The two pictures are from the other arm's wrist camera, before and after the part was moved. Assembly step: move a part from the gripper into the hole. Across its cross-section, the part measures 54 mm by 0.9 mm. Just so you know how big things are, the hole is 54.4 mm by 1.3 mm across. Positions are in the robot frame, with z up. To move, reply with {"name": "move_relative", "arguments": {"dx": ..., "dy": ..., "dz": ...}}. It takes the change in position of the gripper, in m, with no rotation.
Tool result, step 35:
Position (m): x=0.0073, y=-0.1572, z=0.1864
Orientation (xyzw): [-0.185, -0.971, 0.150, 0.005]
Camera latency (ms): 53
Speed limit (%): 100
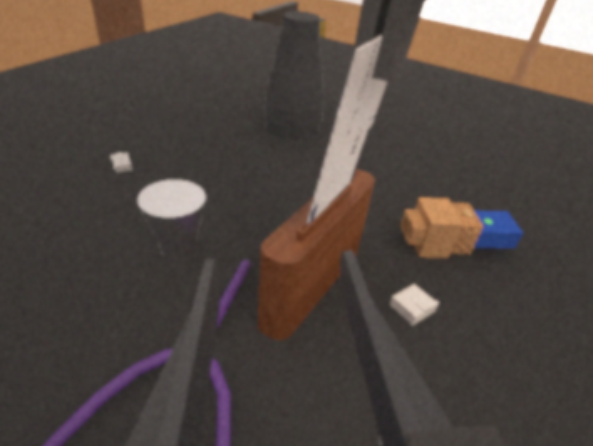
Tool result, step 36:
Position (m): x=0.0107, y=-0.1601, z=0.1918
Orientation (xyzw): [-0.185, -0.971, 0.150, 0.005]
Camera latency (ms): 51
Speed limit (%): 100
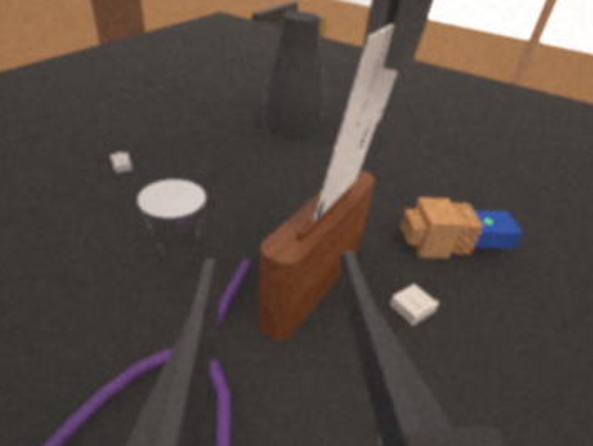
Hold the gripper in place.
{"name": "move_relative", "arguments": {"dx": 0.0000, "dy": 0.0000, "dz": 0.0000}}
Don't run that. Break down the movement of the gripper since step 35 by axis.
x=0.0034, y=-0.0029, z=0.0054
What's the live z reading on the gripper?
0.1918
